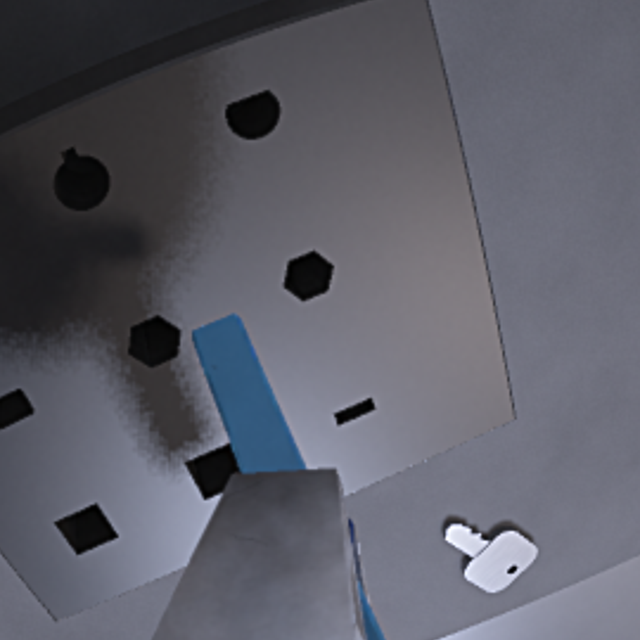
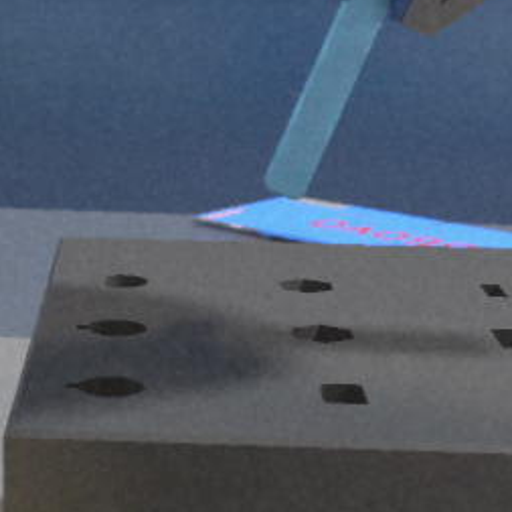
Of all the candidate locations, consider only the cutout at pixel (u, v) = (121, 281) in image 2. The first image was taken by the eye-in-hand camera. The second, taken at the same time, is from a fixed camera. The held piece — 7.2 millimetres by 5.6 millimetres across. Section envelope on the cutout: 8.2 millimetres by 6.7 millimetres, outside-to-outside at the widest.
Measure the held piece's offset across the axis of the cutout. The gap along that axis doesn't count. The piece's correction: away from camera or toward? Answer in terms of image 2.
Away from the camera.

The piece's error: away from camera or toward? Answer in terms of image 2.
Toward the camera.

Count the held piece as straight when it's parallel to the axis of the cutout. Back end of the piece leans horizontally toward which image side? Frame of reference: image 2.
Right

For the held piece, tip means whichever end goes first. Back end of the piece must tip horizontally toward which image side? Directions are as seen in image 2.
Left

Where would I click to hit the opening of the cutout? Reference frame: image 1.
(253, 112)

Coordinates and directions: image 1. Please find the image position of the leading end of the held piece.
(216, 328)

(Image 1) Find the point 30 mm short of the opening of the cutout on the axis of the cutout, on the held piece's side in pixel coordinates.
(307, 151)

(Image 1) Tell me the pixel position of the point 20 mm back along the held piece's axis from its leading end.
(263, 444)

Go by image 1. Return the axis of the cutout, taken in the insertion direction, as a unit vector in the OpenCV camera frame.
[-0.33, -0.51, 0.79]

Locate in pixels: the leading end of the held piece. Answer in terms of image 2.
(277, 190)

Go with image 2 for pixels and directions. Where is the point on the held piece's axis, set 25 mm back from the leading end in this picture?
(352, 22)

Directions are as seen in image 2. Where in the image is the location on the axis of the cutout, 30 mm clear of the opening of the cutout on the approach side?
(126, 84)

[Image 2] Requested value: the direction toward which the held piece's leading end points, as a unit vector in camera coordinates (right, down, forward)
[-0.37, 0.89, 0.29]

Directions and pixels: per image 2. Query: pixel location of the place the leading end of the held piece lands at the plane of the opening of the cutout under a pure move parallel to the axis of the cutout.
(271, 313)

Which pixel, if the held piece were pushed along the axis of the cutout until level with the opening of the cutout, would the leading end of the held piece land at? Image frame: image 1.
(198, 282)

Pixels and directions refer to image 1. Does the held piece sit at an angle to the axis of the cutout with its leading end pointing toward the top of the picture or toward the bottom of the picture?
Up

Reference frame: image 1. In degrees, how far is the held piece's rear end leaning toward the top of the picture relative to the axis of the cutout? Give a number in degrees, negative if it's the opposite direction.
-20

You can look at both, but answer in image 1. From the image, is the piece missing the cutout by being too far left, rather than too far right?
Yes

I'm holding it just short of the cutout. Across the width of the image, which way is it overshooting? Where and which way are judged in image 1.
To the left.
